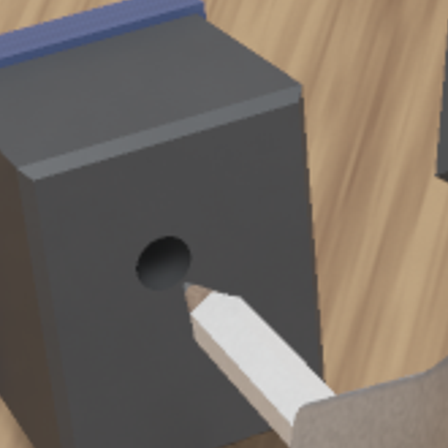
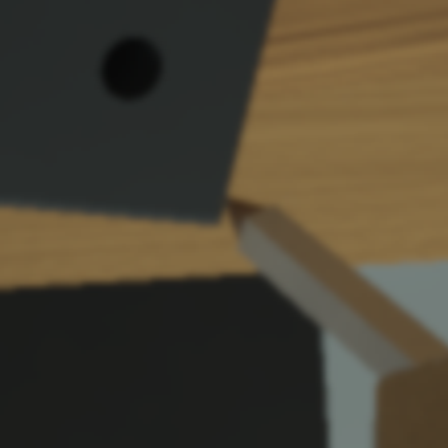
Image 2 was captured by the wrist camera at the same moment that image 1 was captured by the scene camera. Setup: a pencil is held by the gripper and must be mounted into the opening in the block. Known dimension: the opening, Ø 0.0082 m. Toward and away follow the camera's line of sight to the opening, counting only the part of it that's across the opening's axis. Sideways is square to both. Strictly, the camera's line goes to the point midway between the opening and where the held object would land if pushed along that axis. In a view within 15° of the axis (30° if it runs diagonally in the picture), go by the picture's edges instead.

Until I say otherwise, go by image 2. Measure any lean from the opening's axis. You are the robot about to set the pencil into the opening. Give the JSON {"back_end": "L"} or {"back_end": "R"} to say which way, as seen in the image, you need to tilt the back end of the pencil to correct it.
{"back_end": "L"}
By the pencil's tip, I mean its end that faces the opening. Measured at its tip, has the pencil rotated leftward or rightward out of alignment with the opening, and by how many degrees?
Leftward, 2°
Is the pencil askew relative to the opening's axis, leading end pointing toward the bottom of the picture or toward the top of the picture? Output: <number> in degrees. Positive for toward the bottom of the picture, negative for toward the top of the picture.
-4
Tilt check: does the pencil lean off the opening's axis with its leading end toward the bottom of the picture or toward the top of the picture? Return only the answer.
up
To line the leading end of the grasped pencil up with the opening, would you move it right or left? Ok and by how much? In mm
left, 2 mm
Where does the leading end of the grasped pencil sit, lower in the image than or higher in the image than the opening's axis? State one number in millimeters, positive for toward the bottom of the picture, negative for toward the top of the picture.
+11
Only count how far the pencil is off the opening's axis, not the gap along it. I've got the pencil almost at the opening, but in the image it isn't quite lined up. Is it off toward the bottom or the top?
bottom
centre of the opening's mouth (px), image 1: (163, 263)
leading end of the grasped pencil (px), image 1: (186, 285)
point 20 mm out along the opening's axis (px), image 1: (230, 330)
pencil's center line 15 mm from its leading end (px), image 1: (235, 337)
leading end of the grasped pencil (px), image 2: (225, 199)
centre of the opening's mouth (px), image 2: (131, 68)
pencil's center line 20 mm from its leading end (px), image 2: (313, 275)
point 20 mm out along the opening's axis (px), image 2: (195, 112)
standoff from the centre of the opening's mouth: 21 mm
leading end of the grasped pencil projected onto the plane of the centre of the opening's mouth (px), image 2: (156, 145)
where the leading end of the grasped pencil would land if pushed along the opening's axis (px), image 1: (118, 216)
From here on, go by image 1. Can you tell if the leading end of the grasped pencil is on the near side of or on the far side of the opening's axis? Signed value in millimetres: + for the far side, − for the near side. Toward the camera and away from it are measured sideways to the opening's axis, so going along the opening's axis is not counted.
-11
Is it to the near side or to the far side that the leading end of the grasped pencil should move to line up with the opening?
far side
